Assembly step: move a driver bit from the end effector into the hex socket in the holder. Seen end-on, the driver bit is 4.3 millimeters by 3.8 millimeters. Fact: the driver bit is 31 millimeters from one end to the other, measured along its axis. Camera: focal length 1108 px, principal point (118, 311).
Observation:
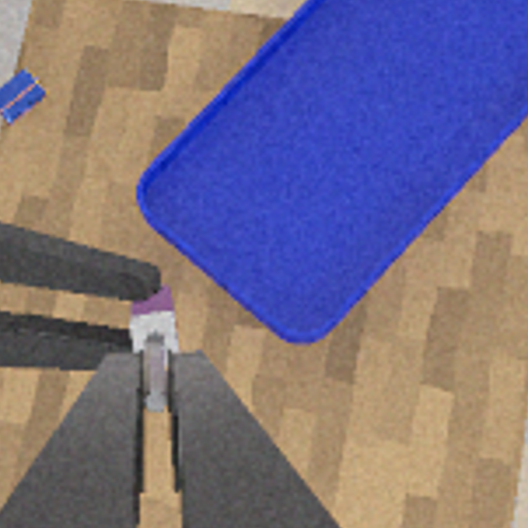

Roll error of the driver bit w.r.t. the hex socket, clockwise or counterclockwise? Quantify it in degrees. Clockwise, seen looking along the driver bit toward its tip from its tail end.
Unclear from this view: probably between 5° clockwise and 35° counterclockwise. I'd look again from closer, or from another side.

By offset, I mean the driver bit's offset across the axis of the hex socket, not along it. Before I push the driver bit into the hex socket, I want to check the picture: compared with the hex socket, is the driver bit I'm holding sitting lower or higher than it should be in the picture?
higher

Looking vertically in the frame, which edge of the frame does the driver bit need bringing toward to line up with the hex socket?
The bottom edge

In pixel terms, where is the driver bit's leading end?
(154, 353)

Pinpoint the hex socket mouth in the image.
(155, 343)

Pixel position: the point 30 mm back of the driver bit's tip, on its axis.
(155, 400)

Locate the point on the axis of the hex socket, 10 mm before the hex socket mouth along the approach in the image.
(155, 355)

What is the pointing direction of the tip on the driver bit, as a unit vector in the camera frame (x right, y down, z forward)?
[0.02, -0.22, 0.98]

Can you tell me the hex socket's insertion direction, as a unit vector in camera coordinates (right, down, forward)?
[0.02, -0.22, 0.98]

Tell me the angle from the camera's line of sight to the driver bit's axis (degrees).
15°

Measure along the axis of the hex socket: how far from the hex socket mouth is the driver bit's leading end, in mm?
Can't tell exactly from nearly end-on: probably 7 to 31 mm. A look from the side would help.

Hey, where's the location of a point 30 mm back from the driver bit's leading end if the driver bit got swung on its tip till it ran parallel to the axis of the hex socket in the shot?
(155, 400)

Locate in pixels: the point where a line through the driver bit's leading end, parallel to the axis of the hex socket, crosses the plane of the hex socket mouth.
(153, 332)
